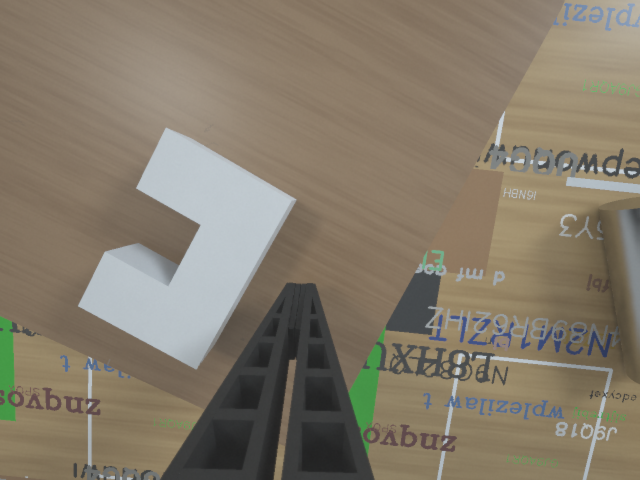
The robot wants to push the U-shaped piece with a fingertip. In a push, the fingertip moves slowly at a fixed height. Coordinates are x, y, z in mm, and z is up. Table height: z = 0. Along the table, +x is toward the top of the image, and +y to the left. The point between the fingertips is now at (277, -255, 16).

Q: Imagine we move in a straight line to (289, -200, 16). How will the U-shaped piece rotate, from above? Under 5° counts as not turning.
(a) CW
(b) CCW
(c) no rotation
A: a

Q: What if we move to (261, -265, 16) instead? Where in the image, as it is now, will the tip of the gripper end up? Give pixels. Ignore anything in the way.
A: (322, 327)

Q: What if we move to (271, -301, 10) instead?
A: (394, 303)
